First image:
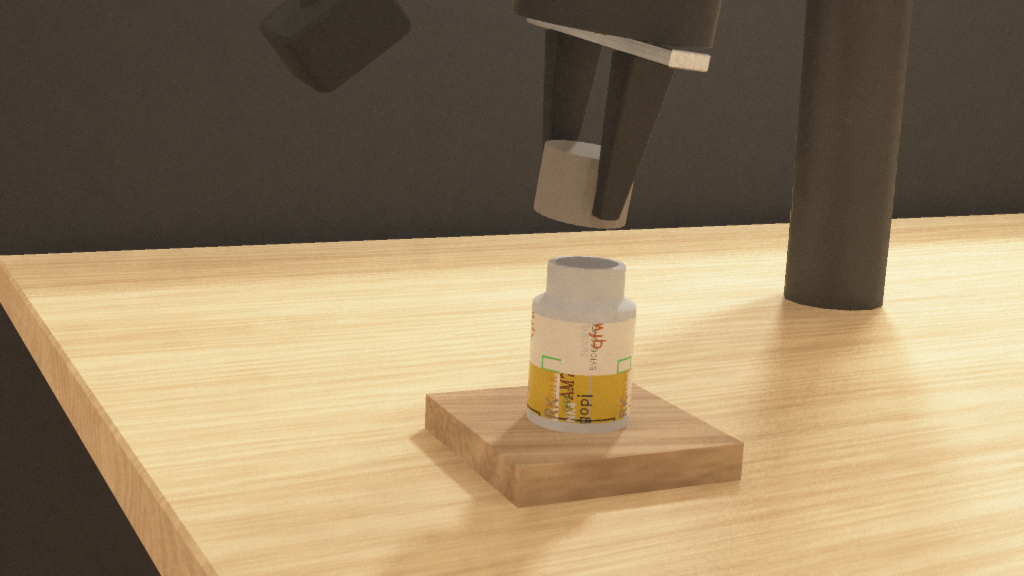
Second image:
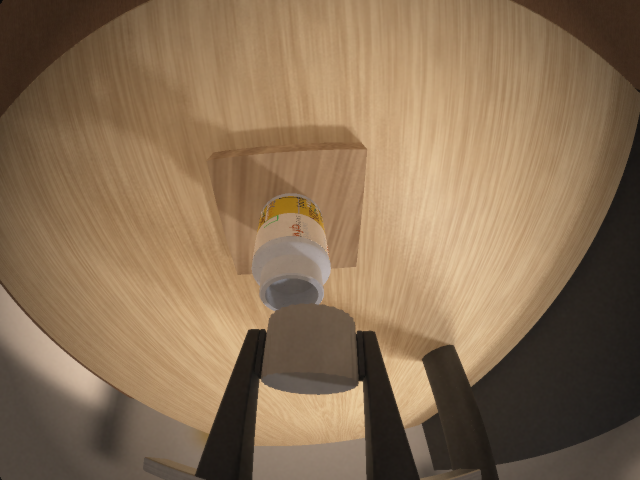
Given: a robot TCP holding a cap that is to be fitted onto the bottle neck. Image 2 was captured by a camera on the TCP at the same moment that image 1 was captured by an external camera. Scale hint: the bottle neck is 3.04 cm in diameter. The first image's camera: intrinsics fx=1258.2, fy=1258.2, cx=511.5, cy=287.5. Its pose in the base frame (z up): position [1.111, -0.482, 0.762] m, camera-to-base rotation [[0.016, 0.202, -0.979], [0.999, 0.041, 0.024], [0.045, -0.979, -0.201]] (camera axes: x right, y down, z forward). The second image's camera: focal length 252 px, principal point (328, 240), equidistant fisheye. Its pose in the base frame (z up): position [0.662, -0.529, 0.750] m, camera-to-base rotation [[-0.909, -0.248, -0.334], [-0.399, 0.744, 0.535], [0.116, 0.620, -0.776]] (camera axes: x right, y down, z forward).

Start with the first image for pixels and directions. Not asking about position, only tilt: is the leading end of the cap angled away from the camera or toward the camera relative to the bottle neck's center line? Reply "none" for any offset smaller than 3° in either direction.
Away
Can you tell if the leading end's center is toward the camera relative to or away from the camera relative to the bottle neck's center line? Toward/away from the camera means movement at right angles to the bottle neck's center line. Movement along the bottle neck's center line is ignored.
Away
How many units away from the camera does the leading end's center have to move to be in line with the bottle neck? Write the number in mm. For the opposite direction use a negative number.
-7.1
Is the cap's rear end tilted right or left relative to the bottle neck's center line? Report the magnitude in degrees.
Right, 7°
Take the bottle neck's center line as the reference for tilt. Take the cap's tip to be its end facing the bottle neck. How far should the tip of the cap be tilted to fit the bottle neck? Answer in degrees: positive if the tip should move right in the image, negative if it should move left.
+7°
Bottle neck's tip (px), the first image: (586, 262)
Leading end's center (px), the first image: (579, 215)
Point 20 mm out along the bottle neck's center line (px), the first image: (589, 211)
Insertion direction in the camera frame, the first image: [-0.04, 0.98, 0.20]
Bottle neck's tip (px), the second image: (291, 296)
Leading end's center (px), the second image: (311, 325)
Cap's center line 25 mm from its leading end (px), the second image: (309, 383)
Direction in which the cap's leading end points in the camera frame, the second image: [0.00, -0.69, 0.73]
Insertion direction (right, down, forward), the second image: [-0.12, -0.62, 0.78]
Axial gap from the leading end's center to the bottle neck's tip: 17.0 mm
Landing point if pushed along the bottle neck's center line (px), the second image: (309, 295)
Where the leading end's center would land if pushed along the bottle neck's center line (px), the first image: (576, 258)
